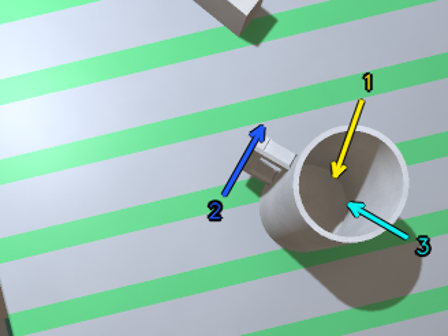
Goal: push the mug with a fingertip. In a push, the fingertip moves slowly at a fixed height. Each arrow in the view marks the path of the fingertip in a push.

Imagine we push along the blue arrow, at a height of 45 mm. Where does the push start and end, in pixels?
From (224, 194) to (262, 127)

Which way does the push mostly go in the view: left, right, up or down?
up

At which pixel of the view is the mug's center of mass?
(313, 194)

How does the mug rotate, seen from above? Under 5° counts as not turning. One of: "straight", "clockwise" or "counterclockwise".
clockwise
